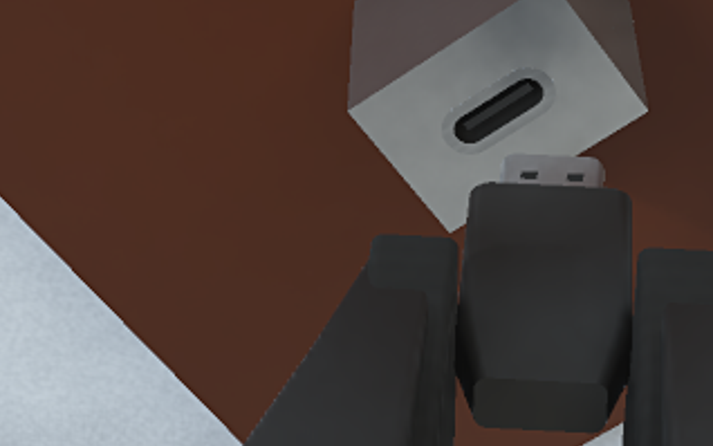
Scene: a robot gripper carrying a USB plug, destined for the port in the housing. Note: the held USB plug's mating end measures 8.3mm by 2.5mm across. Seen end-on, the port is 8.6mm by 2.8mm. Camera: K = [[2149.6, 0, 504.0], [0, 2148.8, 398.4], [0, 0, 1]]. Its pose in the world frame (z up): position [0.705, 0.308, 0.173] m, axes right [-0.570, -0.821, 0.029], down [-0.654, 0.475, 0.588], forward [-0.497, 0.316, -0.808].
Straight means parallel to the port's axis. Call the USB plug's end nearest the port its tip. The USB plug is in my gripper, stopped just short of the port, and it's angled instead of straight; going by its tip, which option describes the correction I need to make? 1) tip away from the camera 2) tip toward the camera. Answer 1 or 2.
1
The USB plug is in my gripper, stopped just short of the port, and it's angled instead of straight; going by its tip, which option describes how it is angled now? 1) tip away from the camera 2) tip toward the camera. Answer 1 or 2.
2
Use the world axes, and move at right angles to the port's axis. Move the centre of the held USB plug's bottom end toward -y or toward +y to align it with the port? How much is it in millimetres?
2.9 mm +y
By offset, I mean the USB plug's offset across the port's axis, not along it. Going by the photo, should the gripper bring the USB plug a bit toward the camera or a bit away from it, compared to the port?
A bit toward the camera, 1.1 mm.
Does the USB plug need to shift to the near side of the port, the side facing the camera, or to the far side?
near
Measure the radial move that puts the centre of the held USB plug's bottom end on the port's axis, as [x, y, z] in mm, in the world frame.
[3.1, 2.9, 0.0]
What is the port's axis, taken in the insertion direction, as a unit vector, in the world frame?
[0.00, 0.00, -1.00]
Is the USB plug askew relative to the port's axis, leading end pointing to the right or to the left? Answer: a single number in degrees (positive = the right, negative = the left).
5
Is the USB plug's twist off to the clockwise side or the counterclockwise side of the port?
clockwise
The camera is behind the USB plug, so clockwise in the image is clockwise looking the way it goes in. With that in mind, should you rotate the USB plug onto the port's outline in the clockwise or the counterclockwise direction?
Rotate it in the counterclockwise direction.
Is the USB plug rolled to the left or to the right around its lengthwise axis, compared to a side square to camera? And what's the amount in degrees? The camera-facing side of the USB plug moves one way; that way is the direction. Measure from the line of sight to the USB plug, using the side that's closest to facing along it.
0°
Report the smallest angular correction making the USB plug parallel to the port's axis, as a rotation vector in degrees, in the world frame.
[5, 0, 0]
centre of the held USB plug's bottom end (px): x=552, y=166
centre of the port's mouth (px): x=498, y=111
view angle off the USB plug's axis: 33°
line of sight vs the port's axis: 28°
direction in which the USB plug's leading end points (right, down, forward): [0.05, -0.63, 0.78]
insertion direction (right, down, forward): [-0.03, -0.59, 0.81]
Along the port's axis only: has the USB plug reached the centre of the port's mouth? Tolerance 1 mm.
no
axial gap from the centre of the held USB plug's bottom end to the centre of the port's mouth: 7.9 mm
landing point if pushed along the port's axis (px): x=548, y=119
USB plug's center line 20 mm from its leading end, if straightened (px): x=565, y=303
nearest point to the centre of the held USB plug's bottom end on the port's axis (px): x=501, y=158
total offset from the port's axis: 4.3 mm
